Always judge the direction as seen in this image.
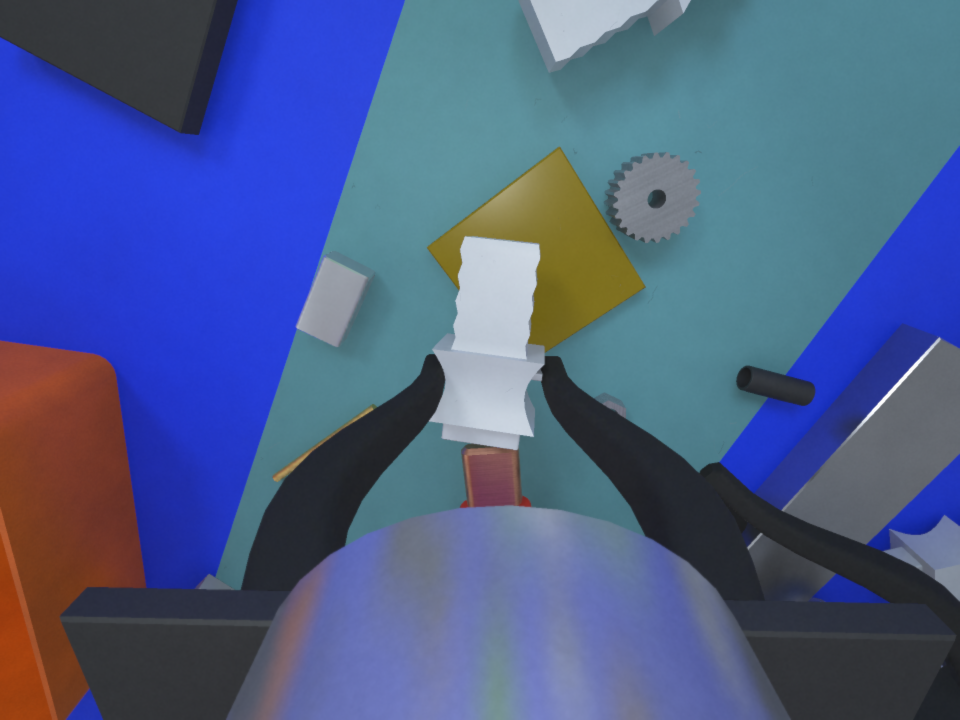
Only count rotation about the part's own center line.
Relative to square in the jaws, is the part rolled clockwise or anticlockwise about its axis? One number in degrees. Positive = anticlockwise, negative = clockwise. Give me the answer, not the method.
-6
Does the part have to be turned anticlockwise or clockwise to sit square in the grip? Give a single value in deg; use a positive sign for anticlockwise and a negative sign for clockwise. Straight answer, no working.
6
